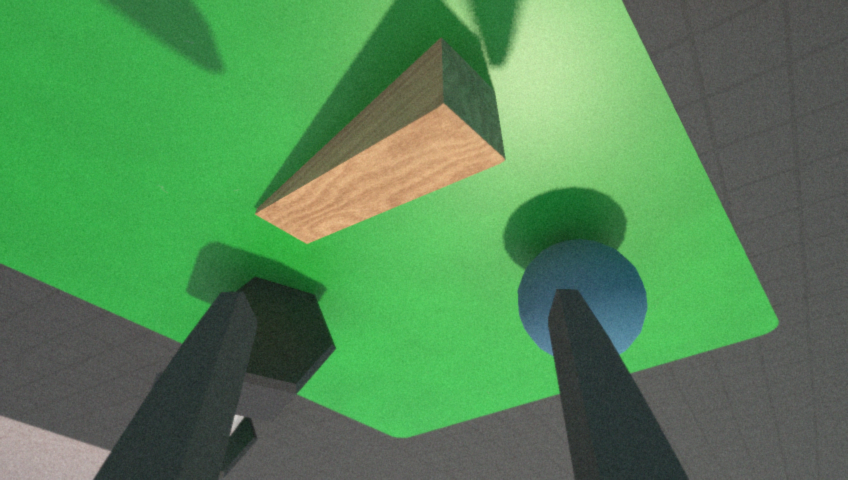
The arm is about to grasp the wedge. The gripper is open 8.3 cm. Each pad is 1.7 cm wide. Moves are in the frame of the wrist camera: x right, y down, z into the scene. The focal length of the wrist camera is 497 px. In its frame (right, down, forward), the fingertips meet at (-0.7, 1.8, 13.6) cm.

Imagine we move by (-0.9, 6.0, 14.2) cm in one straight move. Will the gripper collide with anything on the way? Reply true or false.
true
